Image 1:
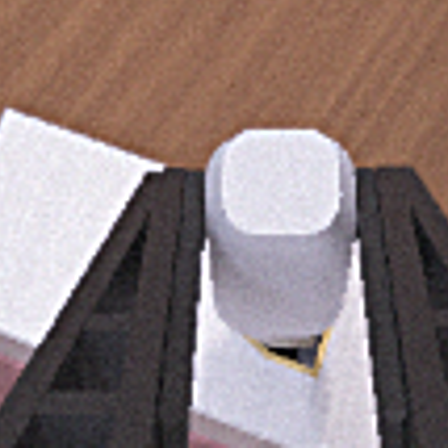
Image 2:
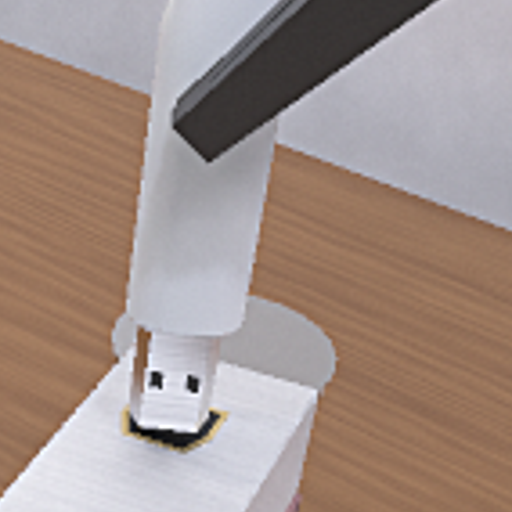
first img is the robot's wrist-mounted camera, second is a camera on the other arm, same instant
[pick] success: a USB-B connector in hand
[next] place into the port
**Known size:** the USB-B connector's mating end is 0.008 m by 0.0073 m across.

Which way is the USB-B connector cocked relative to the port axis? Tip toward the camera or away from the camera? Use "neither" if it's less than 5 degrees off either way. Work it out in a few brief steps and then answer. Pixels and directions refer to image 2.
If it were straight, the USB-B connector would be seen about 56° from end-on
It's seen about 58° from end-on
Its back end leans 58 - 56 = 2° away from the camera, so its tip points toward the camera
So: neither
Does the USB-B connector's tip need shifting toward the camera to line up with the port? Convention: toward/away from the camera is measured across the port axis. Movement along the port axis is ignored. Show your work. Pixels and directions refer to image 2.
Image 2: tip at (168, 411), port at (169, 421)
Image 1: tip at (277, 303), port at (290, 311)
Let g be the gap along the axis, d the offset away from image 2's camera, and s the offset to the right in image 2
s ≈ -0.3 mm
In image 2 it looks 1.0 mm out along the axis: 0.83 g + 0.56 d = 1.0
In image 1 it looks -1.3 mm across the axis (right is positive): 1.0 d - 0.09 s = -1.3
Solving: g = 2.1 mm, d = -1.3 mm
So: No
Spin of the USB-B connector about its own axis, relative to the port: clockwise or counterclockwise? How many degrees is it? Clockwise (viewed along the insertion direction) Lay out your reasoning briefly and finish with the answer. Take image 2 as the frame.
Across its tip, its midline runs from (128, 407) to (207, 416)
Matched to the port, that would run from (131, 400) to (205, 423)
So it's rolled about 20° counterclockwise
So: Counterclockwise, 20 degrees
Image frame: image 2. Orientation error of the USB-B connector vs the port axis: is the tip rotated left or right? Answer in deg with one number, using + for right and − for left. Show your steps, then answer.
Tip at (168, 411)
30 mm back along its center line: (211, 124)
If it were straight, that would be at (207, 127)
The difference has a component of 3.5 px right
At about 11.51 px/mm, that's 3.5 / 11.51 = 0.3 mm
Its back end leans asin(0.3 / 30) = 1° that way, so its tip points left
So: -1
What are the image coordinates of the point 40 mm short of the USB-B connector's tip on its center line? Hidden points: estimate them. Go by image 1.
(280, 193)
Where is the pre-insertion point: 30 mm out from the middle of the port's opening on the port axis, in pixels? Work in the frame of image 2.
(208, 143)
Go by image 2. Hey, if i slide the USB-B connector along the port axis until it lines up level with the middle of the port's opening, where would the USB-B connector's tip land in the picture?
(165, 428)
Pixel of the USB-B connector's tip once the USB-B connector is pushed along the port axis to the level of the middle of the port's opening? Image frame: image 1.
(278, 308)
